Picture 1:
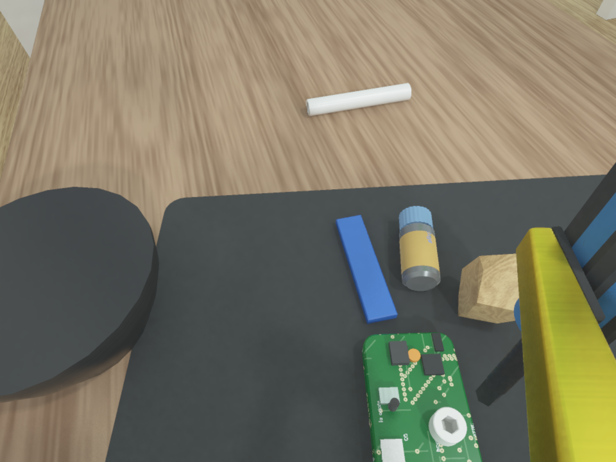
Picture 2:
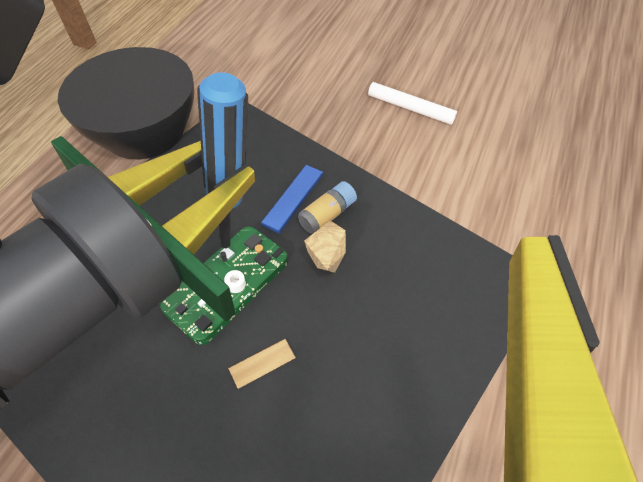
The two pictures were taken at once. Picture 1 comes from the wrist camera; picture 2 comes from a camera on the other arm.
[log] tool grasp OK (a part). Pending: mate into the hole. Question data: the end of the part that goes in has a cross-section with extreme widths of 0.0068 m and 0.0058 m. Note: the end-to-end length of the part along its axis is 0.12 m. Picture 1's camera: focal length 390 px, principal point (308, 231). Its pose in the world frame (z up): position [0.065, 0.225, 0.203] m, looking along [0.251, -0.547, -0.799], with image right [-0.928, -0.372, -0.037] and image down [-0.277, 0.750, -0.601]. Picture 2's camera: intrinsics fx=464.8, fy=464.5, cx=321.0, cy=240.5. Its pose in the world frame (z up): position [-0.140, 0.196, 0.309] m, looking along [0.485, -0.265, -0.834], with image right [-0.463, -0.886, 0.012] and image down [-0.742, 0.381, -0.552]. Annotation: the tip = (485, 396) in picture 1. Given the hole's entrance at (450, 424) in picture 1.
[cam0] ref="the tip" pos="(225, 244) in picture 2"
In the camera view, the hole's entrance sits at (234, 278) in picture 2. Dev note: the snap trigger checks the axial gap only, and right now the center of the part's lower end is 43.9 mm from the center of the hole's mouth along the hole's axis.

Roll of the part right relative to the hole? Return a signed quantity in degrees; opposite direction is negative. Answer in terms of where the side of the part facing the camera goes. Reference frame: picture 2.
-2.6
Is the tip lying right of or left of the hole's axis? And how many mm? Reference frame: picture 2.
0.5 mm right
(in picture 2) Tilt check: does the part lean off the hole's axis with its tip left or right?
Left
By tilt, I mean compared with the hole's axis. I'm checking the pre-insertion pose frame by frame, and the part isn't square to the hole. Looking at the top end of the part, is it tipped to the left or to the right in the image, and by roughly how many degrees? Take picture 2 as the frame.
To the right, about 8.7°
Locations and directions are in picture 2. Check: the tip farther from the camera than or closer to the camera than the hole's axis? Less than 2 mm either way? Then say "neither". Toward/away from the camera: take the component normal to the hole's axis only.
neither
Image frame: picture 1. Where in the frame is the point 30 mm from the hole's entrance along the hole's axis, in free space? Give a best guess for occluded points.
(471, 407)
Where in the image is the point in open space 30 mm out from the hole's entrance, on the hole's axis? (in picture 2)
(227, 256)
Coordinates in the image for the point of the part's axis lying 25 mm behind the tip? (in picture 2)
(224, 220)
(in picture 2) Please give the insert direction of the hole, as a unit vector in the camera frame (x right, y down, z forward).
[-0.01, 0.55, 0.83]
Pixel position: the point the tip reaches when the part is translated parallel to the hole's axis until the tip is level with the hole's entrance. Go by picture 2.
(235, 278)
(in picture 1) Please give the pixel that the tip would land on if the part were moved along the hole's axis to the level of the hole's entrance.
(451, 423)
